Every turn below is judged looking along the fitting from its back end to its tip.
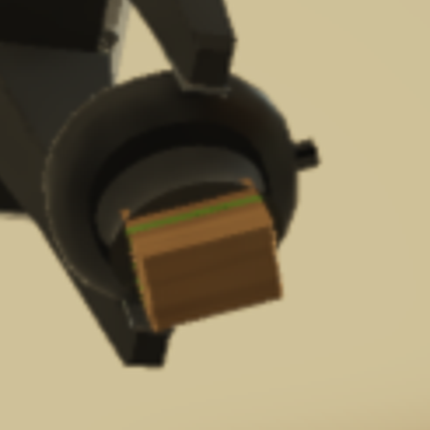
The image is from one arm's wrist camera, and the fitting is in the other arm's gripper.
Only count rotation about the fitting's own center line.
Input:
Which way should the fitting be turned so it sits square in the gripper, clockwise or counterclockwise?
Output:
counterclockwise
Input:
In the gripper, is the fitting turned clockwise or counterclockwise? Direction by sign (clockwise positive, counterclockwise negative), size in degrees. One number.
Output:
22
